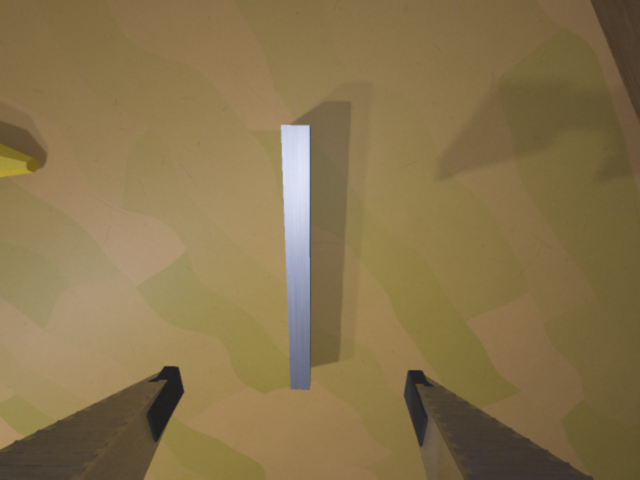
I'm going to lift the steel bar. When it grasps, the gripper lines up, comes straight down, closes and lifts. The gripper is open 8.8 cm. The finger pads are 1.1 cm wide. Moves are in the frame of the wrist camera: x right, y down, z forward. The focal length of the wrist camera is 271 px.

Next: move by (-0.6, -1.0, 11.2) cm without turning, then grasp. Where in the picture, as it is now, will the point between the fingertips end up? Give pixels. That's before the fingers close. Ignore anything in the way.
(299, 296)

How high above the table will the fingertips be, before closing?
1.1 cm

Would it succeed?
Yes
